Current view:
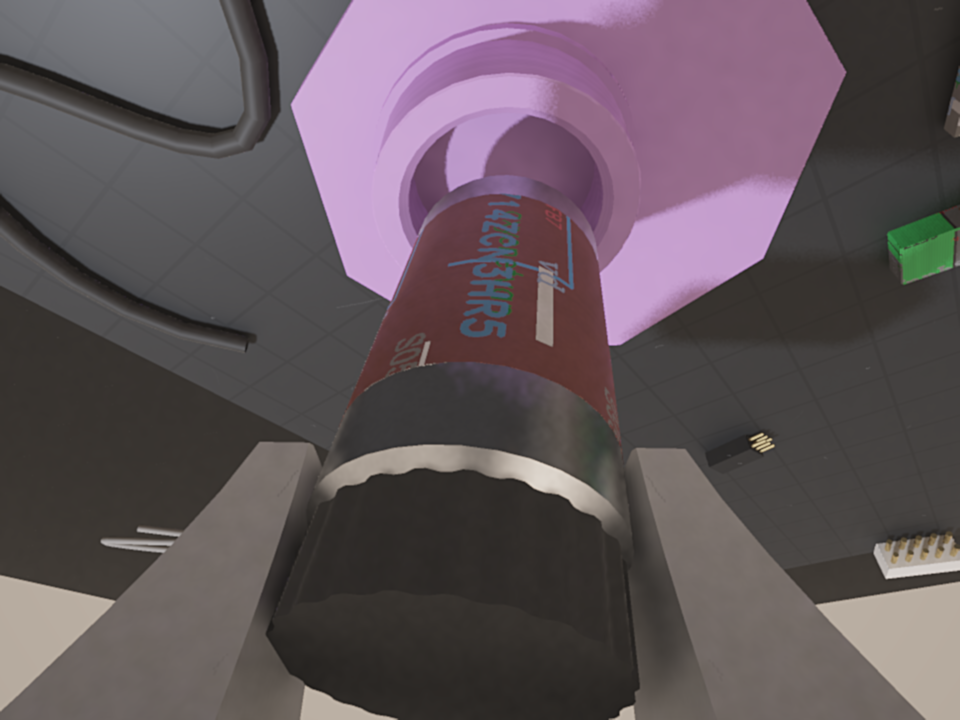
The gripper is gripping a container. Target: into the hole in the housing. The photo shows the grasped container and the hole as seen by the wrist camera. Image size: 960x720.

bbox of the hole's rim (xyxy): [408, 117, 603, 287]
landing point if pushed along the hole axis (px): [505, 234]
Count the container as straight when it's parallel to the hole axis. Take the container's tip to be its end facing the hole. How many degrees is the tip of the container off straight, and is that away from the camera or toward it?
9°, away from the camera
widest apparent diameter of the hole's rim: 197 px
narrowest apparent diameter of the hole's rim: 169 px
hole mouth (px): [505, 214]
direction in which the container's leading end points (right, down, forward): [0.11, -0.65, 0.75]
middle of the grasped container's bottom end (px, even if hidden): [506, 259]
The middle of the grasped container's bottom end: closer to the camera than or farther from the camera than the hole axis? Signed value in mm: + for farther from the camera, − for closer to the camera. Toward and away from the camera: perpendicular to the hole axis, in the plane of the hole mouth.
+5
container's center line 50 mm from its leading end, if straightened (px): [513, 460]
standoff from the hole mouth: 9 mm
